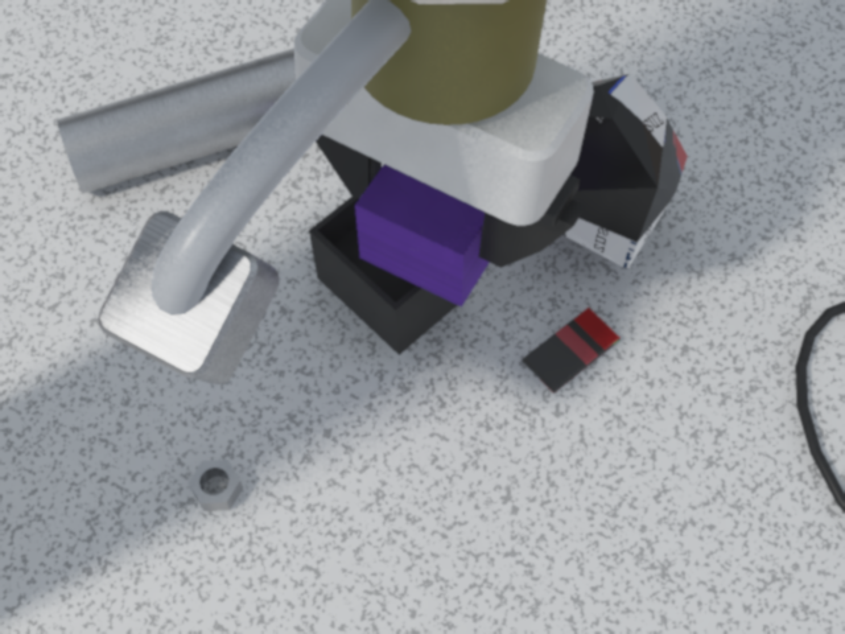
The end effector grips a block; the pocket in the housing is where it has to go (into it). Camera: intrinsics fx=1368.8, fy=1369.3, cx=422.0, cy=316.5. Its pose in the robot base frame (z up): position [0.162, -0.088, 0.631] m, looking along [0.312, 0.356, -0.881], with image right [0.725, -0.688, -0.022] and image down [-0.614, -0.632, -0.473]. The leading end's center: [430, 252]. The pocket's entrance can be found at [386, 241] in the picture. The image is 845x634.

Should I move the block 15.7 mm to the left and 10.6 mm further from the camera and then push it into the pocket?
Not yet. Turn the block 17° clockwise, as seen from its top. Then make that move, and guide it straight in.

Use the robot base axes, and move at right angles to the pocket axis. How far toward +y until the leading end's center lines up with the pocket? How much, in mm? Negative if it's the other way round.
18.2

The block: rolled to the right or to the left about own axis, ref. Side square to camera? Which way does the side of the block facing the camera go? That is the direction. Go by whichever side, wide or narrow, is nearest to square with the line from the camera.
Left

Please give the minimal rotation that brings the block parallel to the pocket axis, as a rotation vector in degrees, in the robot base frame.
[0, -1, 0]

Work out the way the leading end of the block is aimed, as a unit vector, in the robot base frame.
[-0.02, 0.00, -1.00]

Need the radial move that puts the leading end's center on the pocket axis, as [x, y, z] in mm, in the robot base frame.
[-5.1, 18.2, 0.0]
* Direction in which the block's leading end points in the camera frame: [0.01, 0.48, 0.88]
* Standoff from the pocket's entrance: 8.1 mm
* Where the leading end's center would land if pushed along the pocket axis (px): [430, 263]
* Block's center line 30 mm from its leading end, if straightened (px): [428, 206]
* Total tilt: 1°
